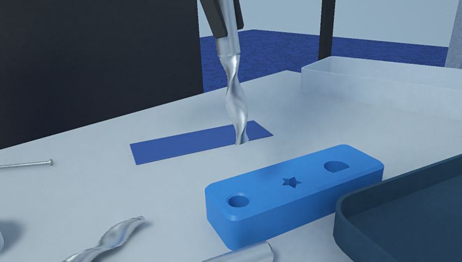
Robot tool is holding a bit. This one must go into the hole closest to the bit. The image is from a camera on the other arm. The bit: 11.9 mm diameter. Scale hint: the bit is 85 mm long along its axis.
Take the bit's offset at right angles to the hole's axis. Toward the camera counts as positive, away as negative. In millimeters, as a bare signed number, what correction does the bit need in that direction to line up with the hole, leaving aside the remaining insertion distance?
3.8
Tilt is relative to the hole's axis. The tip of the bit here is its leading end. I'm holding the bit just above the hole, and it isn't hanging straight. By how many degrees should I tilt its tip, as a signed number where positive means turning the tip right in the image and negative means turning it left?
-7°
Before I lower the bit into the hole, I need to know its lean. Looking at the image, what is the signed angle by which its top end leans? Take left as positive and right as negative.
7°
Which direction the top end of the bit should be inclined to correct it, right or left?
It should be inclined to the right.
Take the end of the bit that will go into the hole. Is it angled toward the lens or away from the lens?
Toward the lens
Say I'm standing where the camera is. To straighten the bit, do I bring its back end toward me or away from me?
Toward
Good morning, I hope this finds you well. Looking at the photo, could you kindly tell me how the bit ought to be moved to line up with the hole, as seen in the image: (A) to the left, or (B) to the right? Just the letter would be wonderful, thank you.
A
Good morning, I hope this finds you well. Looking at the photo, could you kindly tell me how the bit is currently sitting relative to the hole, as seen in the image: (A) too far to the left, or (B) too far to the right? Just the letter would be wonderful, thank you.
B
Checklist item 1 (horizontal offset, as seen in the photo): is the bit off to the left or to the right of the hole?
Right
